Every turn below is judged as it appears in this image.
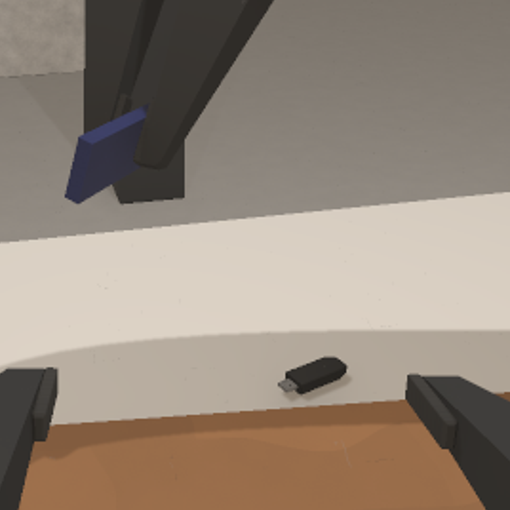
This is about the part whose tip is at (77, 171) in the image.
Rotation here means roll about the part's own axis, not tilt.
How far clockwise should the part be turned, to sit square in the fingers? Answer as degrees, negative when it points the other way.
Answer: -16
